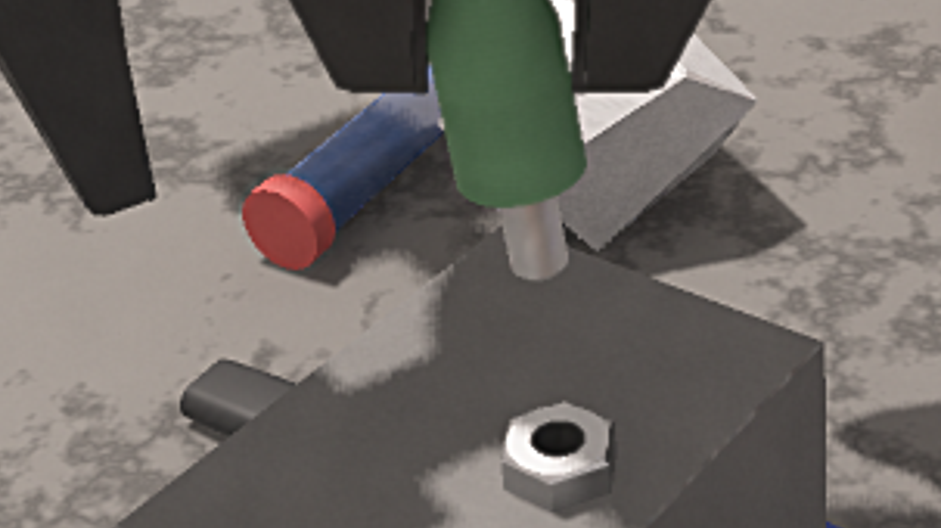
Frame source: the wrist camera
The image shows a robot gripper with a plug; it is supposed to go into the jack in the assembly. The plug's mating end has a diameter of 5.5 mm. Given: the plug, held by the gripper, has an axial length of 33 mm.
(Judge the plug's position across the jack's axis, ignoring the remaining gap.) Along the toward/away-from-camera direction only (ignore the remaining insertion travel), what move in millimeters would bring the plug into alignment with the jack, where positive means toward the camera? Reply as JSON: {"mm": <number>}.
{"mm": -2.1}

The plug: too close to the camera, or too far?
Too close

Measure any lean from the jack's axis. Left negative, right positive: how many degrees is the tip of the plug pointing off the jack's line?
5.1°

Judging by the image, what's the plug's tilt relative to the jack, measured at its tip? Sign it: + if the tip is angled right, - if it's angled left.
5.1°
